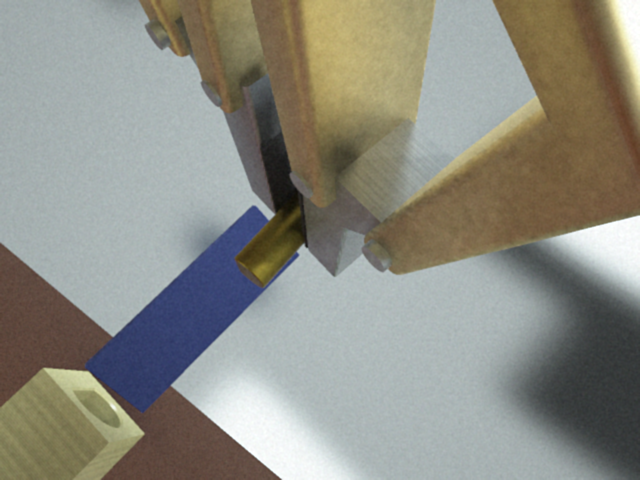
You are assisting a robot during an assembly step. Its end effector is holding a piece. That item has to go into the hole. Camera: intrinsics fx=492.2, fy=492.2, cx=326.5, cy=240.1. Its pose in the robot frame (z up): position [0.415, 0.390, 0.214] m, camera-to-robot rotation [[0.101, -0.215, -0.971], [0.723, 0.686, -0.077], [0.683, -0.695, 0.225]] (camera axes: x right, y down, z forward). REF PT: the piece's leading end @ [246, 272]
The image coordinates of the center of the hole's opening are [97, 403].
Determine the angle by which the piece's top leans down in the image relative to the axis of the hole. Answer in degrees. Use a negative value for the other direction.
-3
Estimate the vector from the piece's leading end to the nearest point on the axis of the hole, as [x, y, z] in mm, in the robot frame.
[10.3, -0.5, 0.0]
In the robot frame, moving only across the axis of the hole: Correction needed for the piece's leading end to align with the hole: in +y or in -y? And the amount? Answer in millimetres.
-y, 0.5 mm
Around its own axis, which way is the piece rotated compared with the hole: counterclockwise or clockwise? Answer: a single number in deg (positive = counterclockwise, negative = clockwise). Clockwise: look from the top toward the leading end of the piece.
-3
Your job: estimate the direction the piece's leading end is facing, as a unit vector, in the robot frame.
[0.07, 0.06, -1.00]
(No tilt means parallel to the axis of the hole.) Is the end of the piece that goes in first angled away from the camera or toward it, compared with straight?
toward
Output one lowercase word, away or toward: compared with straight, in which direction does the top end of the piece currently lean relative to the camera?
away
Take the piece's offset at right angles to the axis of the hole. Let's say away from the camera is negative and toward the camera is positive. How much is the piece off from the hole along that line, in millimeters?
-10.1 mm
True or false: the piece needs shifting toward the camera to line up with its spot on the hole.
True
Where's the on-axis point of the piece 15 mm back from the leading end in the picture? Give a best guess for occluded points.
[291, 223]
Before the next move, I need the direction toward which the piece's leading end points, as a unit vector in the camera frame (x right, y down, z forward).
[-0.63, 0.72, -0.30]
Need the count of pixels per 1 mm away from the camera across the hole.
1.8
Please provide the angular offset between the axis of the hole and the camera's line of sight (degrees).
74°
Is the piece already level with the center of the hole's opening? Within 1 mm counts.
no
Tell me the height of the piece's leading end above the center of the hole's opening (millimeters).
35.6 mm
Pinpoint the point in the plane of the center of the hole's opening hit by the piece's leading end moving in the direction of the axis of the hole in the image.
[117, 399]
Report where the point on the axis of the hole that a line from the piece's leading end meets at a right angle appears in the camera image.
[241, 263]
